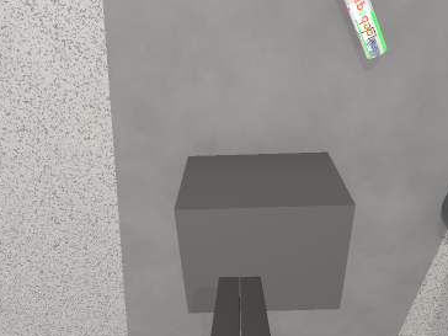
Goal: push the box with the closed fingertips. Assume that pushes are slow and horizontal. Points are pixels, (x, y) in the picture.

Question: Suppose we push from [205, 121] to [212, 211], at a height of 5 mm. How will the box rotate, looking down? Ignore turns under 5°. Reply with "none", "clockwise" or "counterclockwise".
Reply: counterclockwise

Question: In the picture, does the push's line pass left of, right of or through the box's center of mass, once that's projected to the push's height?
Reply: Left of it
